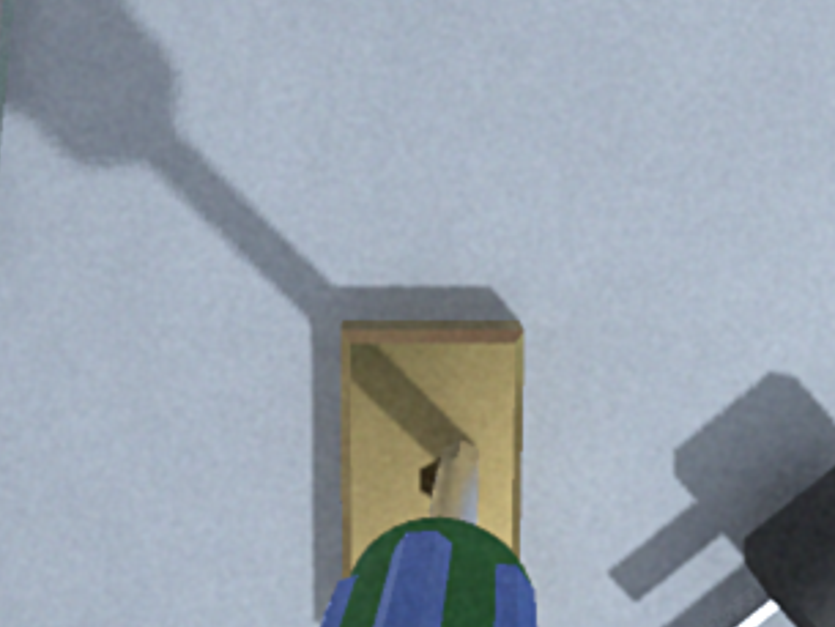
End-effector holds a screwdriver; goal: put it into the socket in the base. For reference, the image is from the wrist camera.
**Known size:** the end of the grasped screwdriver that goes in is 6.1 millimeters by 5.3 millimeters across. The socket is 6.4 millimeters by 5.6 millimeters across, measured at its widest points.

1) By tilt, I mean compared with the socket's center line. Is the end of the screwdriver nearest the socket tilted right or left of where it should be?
right

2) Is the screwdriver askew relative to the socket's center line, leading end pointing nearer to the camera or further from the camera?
Further

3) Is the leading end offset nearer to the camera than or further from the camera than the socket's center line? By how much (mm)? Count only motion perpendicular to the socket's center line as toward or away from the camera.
3.0 mm nearer

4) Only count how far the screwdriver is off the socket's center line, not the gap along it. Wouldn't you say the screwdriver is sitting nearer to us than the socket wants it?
Yes
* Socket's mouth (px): (439, 480)
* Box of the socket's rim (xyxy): [420, 461, 458, 500]
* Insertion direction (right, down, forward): [0.00, -0.17, 0.99]
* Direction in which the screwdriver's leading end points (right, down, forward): [0.10, -0.12, 0.99]
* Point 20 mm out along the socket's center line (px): (446, 534)
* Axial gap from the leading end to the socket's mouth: 0.5 mm
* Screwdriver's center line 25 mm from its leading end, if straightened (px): (473, 525)
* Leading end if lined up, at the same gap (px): (439, 481)
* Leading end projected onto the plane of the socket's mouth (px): (460, 457)
